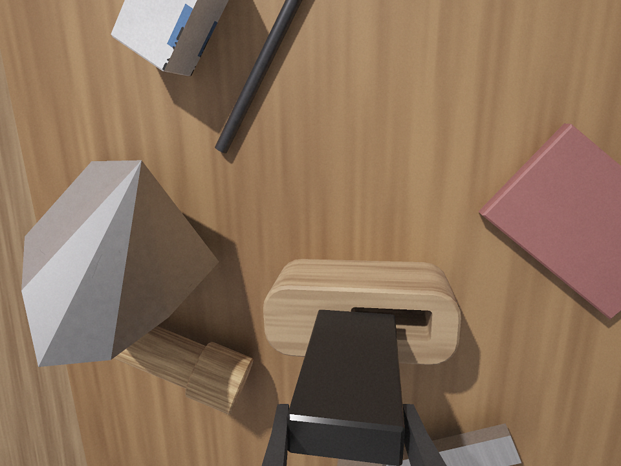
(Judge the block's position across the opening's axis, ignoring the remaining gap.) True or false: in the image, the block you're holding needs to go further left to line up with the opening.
False
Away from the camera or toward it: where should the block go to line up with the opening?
Toward it
